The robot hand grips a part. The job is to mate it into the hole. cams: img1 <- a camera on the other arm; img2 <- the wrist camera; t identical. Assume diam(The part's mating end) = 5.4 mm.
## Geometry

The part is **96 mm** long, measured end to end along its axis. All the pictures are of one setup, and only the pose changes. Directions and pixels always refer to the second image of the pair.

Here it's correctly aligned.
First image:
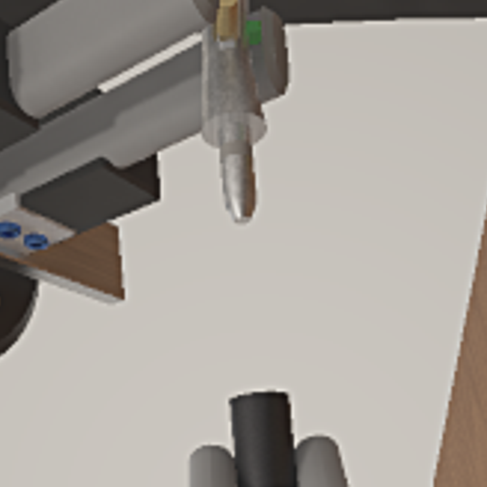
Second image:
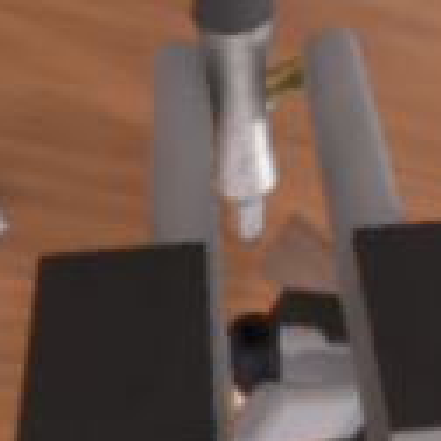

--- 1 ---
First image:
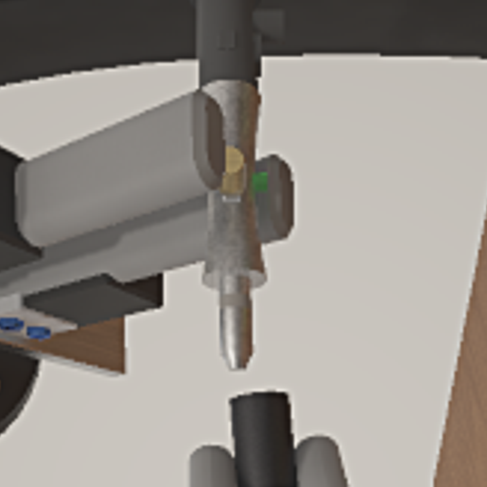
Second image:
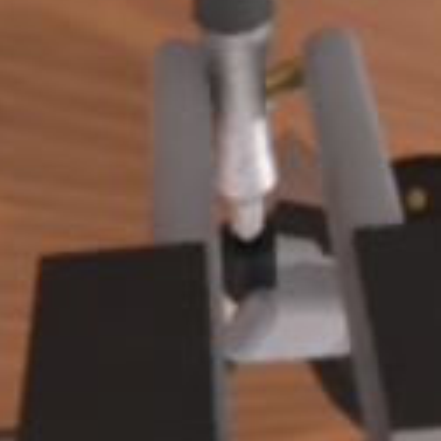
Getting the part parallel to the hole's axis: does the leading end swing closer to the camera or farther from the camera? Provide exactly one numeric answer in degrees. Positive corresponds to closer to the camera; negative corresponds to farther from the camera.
-3

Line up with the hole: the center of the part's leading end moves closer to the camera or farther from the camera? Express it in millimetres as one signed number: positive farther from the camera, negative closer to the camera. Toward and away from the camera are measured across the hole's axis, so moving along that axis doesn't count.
3.7

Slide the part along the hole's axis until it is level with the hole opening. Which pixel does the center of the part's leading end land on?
[248, 252]

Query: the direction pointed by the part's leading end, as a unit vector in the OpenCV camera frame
[0.03, 0.71, 0.70]

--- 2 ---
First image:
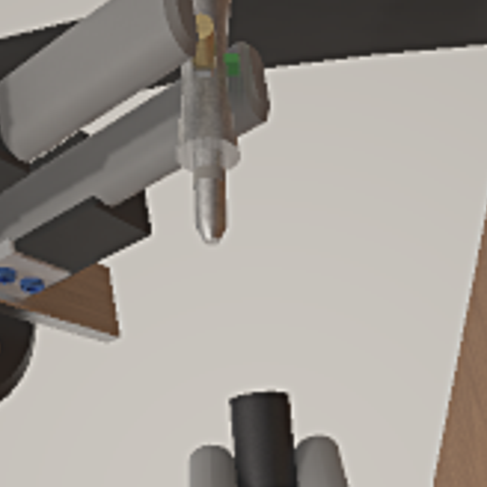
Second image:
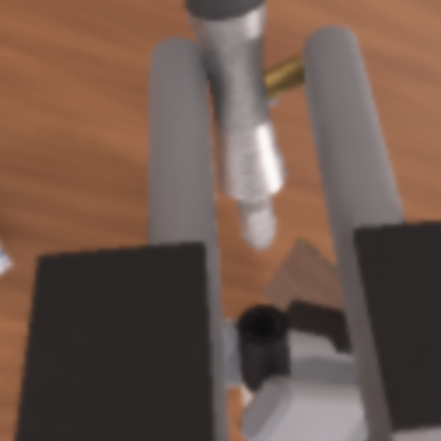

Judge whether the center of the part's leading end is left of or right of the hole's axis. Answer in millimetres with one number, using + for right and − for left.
0.4

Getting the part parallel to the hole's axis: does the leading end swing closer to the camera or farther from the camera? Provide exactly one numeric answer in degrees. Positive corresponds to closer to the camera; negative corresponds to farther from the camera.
-1

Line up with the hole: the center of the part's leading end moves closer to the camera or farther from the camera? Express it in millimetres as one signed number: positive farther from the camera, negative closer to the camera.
6.1

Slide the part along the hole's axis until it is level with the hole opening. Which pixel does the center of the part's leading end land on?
[266, 350]

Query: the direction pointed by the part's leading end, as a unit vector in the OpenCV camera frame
[0.10, 0.78, 0.62]
